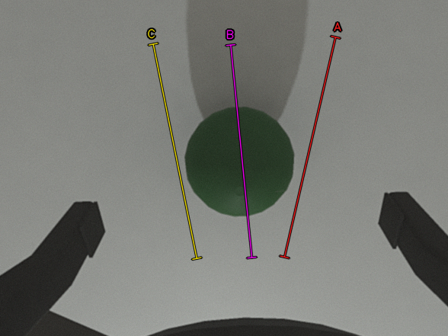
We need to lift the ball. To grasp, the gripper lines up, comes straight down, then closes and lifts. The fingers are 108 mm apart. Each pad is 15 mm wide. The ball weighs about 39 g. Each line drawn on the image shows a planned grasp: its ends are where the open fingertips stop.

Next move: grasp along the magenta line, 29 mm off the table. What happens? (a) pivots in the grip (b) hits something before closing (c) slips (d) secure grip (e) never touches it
d
